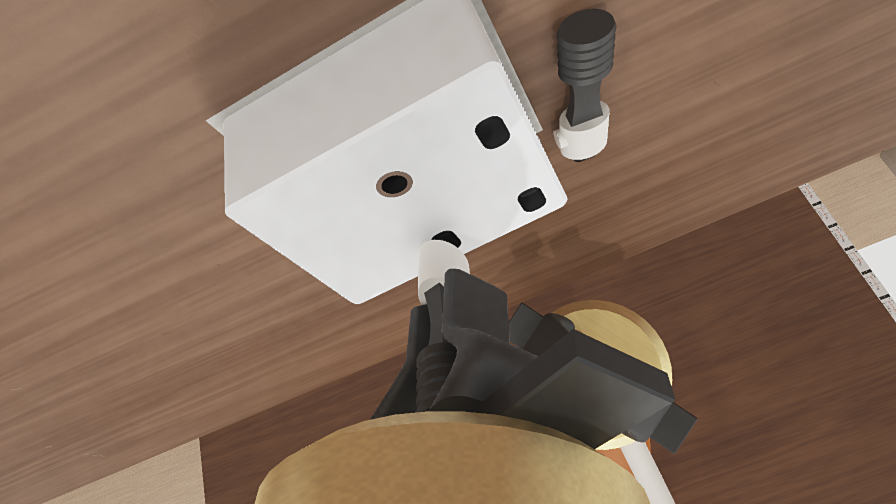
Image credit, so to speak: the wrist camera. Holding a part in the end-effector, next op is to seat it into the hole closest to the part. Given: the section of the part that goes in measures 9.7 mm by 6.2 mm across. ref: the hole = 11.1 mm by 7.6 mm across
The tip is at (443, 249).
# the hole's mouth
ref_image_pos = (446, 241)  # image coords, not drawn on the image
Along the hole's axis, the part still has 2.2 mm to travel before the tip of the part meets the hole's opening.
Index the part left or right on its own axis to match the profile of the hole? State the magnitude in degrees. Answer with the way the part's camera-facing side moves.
right, 12°
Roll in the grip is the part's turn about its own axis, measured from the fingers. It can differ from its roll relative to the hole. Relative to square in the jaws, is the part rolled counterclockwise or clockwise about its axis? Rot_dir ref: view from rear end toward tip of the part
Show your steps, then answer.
Across its tip, its midline runs from (435, 254) to (450, 244)
Square in the fingers, that would run from (438, 256) to (448, 242)
So it's rolled about 18° clockwise
Answer: clockwise
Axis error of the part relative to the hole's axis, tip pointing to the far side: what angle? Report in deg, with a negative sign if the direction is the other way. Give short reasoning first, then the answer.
If it were straight, the part would be seen about 55° from end-on
It's seen about 35° from end-on
Its rear end leans 55 - 35 = 20° to the near side, so its tip points to the far side
Answer: 20
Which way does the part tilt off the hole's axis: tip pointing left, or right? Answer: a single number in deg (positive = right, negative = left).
7
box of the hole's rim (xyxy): [431, 230, 461, 252]
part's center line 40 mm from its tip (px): (448, 342)
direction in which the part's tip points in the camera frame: [-0.04, -0.56, 0.82]
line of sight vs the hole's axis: 54°
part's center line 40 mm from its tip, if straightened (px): (477, 368)
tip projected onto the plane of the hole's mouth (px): (441, 244)
